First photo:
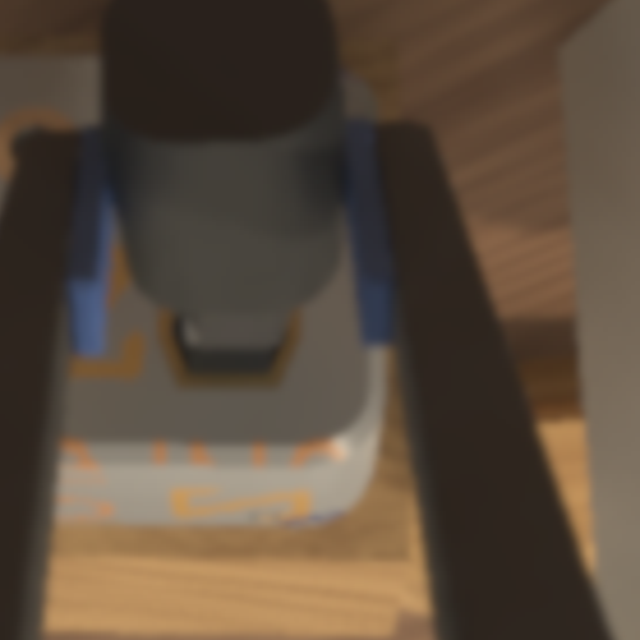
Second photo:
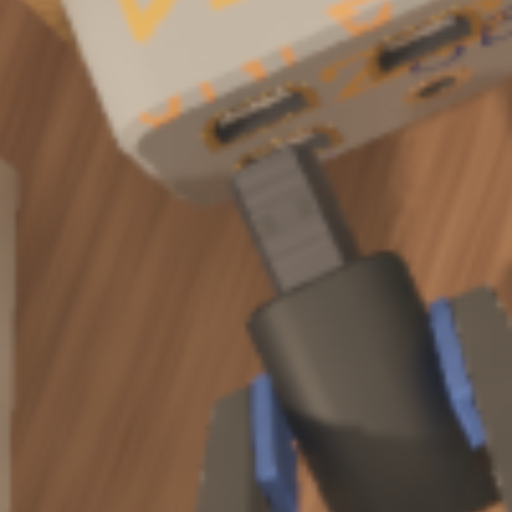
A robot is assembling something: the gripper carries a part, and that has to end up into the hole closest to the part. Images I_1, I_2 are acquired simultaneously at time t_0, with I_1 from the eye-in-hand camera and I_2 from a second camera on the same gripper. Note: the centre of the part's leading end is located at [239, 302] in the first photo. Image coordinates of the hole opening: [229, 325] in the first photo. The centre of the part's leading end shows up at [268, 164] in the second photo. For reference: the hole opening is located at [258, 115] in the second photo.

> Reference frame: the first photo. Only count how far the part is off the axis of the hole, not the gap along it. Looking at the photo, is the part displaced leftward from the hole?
No
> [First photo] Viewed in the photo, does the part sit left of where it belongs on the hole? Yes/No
No
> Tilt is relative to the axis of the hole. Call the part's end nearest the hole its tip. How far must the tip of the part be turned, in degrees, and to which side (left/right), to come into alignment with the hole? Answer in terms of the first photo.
2 degrees, left
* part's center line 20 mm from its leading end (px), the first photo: [228, 174]
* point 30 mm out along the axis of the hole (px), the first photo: [224, 138]
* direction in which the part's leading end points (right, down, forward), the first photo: [0.02, 0.48, 0.88]
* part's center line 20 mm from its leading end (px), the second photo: [360, 371]
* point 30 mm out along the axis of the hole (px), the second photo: [385, 428]
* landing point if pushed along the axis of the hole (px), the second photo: [249, 118]
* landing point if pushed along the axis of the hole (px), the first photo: [239, 326]
